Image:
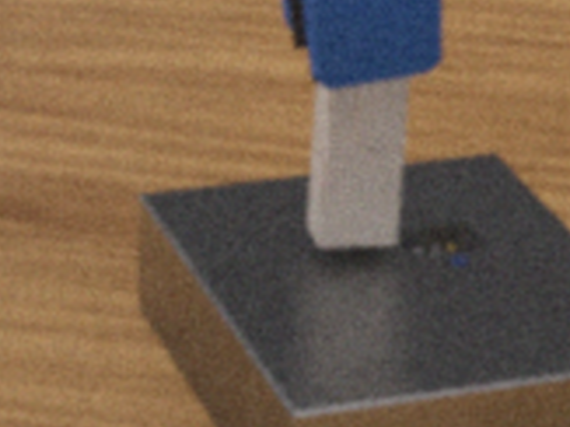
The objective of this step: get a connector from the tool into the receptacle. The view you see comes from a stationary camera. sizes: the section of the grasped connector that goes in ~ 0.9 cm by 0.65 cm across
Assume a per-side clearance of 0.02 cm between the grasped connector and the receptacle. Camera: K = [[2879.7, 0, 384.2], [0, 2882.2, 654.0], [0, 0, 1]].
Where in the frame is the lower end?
(351, 235)

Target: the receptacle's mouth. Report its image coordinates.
(439, 239)

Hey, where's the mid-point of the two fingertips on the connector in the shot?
(363, 55)

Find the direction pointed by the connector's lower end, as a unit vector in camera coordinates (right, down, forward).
[-0.08, 0.84, 0.54]

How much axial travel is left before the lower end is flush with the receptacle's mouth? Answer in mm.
1.5 mm

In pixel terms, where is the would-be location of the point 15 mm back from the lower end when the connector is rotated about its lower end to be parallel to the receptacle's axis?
(356, 109)

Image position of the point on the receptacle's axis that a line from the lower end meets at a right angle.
(439, 227)

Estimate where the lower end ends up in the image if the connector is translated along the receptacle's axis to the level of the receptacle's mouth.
(351, 247)

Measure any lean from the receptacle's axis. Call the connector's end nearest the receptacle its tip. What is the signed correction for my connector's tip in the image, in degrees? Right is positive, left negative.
2°

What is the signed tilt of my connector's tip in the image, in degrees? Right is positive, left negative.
-2°

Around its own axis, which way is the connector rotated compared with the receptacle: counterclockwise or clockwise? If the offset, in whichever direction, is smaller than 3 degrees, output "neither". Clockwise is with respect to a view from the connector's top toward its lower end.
clockwise

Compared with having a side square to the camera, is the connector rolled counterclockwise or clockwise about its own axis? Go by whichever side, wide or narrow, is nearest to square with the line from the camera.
counterclockwise

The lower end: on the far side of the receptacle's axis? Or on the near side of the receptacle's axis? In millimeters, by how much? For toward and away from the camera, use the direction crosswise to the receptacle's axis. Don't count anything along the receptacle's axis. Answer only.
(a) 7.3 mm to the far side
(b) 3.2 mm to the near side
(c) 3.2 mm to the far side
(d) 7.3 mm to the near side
b

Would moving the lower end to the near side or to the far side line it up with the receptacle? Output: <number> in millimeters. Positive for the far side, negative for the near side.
3.2
